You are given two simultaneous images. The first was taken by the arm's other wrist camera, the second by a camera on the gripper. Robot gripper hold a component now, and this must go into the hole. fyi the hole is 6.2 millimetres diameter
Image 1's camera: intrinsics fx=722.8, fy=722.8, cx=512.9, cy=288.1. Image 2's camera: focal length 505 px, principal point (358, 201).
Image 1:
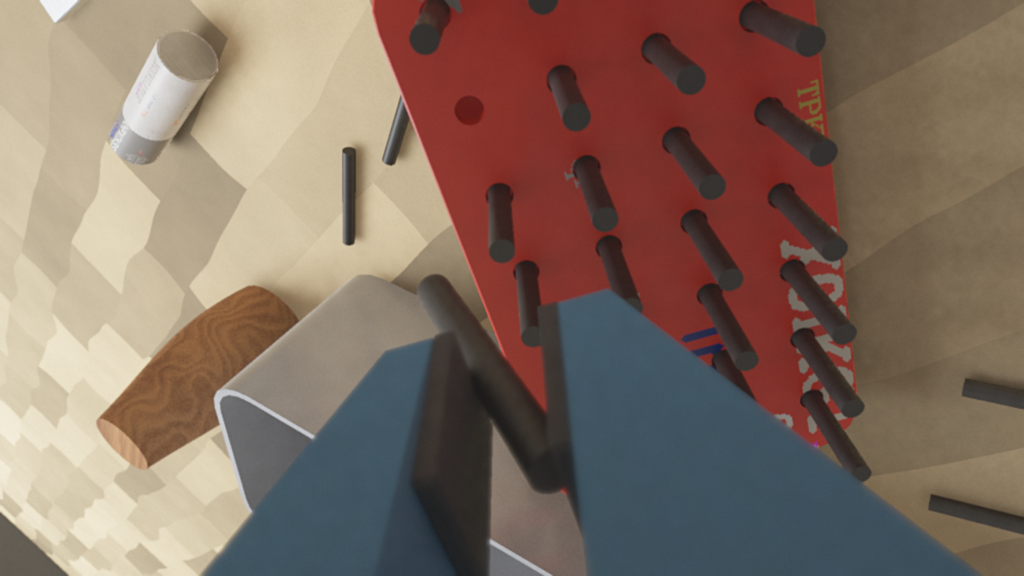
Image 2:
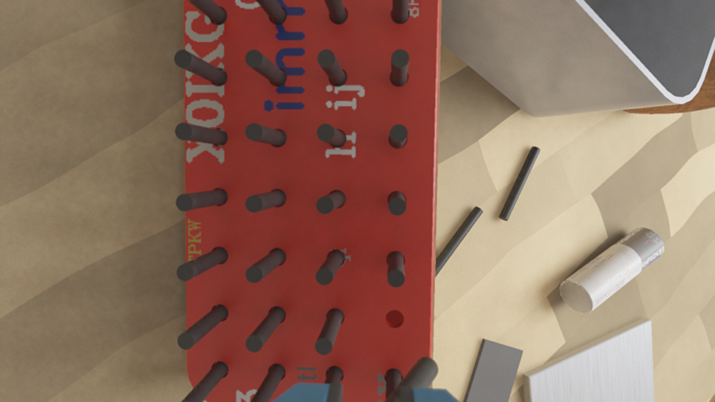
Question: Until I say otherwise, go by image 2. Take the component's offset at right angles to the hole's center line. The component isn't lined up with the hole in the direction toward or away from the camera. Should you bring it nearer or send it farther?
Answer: Farther
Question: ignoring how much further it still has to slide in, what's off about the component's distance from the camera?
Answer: it's too close
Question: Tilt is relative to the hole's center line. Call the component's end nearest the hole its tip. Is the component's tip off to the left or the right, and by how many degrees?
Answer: The right, 19°
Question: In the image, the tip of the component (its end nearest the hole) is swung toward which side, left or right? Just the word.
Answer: right
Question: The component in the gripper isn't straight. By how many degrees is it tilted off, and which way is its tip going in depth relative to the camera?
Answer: 2°, tip away from the camera
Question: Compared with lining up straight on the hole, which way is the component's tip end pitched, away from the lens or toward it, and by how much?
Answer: Away from the lens, 2°
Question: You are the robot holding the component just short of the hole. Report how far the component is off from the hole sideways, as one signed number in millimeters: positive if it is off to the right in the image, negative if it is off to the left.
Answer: +7.4 mm
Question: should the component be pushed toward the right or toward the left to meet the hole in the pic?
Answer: toward the left
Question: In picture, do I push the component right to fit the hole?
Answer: No
